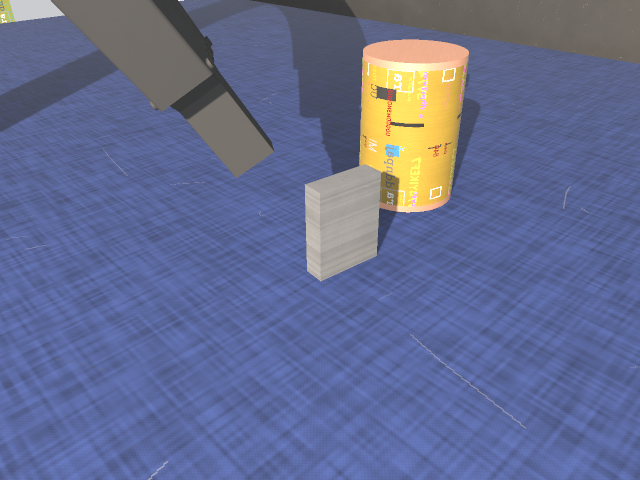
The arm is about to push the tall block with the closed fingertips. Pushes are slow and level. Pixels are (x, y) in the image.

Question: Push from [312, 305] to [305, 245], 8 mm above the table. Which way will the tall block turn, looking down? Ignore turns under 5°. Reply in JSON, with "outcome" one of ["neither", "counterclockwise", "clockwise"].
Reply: {"outcome": "clockwise"}
